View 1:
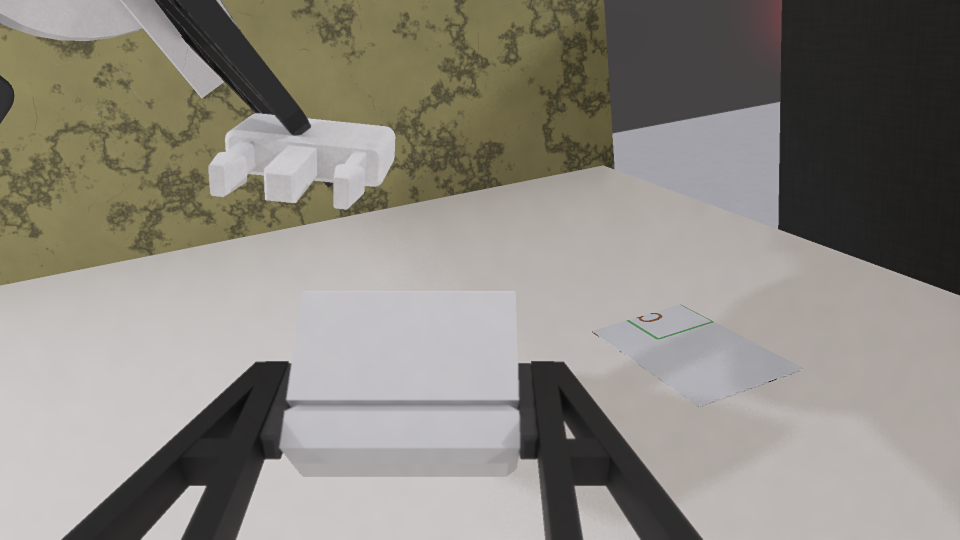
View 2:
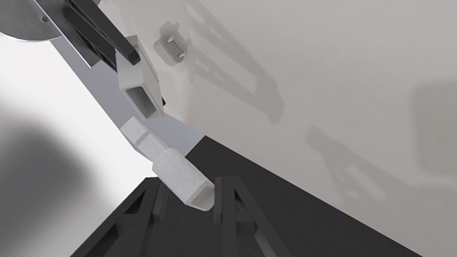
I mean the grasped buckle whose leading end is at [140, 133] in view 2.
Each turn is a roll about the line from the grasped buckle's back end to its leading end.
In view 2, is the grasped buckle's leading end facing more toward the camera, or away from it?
Away
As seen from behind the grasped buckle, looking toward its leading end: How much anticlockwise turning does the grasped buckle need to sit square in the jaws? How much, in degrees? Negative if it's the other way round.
-10
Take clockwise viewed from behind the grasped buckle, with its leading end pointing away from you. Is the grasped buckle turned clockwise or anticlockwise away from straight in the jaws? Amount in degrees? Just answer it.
Anticlockwise, 10°
